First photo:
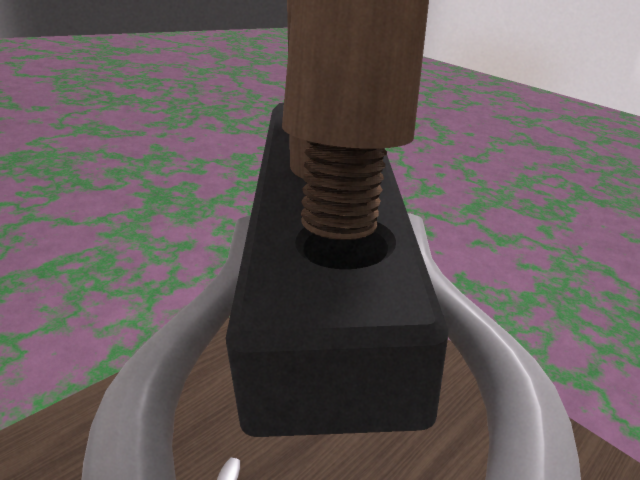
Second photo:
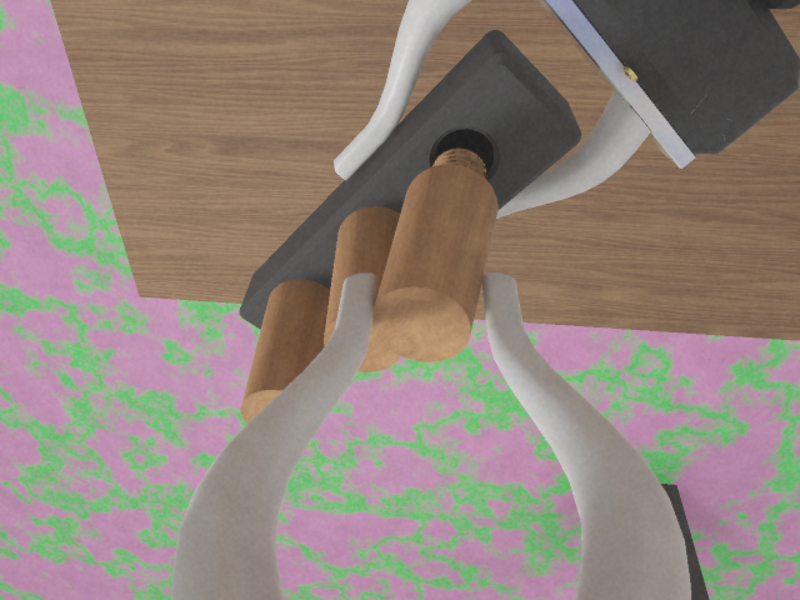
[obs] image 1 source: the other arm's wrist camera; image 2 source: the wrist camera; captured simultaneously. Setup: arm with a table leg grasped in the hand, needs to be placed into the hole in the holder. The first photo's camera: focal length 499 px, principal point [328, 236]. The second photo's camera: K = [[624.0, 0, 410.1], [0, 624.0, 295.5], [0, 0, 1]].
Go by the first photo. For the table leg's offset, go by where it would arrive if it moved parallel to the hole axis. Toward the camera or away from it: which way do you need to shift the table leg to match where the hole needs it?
Toward
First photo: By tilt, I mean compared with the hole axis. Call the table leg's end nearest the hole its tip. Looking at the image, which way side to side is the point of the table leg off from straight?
Left
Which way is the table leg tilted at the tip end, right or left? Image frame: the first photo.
Left
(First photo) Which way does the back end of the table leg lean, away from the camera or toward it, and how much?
Away from the camera, 6.9 degrees.
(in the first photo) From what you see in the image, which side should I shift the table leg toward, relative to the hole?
The right
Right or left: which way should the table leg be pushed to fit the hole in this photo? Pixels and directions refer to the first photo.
It should be pushed to the right.
